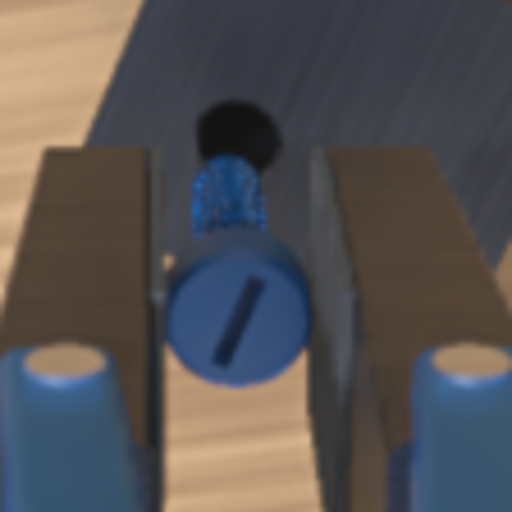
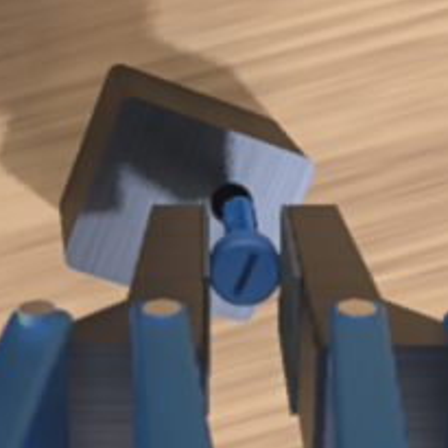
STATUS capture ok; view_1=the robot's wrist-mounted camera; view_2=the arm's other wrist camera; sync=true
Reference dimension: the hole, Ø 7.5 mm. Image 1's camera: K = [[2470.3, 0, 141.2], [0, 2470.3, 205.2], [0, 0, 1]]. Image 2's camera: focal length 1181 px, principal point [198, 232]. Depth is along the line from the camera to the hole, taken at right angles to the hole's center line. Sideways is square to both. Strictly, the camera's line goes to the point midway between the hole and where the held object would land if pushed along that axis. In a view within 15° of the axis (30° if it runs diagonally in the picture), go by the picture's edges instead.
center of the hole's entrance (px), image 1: [236, 143]
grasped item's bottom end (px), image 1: [225, 188]
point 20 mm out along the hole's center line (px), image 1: [209, 228]
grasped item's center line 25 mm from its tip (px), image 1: [236, 300]
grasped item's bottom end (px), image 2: [239, 211]
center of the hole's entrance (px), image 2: [231, 203]
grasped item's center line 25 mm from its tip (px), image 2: [244, 264]
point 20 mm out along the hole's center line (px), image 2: [251, 238]
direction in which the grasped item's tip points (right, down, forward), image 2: [0.00, -0.35, 0.94]
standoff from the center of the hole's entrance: 8.3 mm
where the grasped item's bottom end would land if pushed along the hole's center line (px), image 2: [231, 198]
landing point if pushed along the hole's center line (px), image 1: [236, 154]

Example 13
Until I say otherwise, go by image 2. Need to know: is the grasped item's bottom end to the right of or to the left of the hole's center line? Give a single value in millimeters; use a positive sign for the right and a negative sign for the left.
0.5

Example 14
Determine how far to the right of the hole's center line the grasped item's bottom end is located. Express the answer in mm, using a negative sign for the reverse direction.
0.5

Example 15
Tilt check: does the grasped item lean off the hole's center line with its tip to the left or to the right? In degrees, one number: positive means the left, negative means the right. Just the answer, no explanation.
-8

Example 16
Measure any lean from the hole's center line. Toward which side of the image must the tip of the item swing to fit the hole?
Left

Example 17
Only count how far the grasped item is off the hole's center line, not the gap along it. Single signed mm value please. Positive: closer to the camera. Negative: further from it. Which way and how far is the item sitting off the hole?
0.9

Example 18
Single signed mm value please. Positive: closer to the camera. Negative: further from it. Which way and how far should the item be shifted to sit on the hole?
-0.9
